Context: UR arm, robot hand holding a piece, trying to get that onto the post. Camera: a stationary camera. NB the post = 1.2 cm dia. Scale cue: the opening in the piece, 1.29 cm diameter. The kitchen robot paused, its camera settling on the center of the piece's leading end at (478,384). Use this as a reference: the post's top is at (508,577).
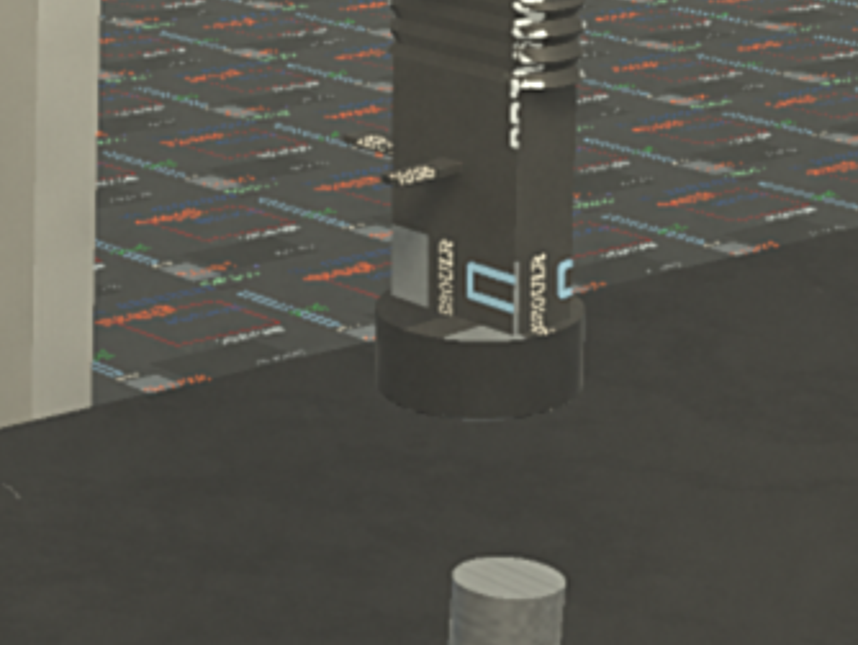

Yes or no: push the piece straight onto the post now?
No. Tilt the piece's top 2 degrees right and 3 degrees farther from the camera, pivoting on its bottom. Shift the piece 4.6 mm right and 1.2 mm farther from the camera. Then push it straight on.
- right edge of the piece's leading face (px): (582,387)
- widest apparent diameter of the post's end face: 112 px
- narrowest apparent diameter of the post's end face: 40 px
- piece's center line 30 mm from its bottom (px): (482,107)
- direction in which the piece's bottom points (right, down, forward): [0.02, 0.94, 0.33]
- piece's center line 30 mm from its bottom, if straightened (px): (495,104)
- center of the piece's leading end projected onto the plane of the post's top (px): (465,578)
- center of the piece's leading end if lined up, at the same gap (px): (522,383)
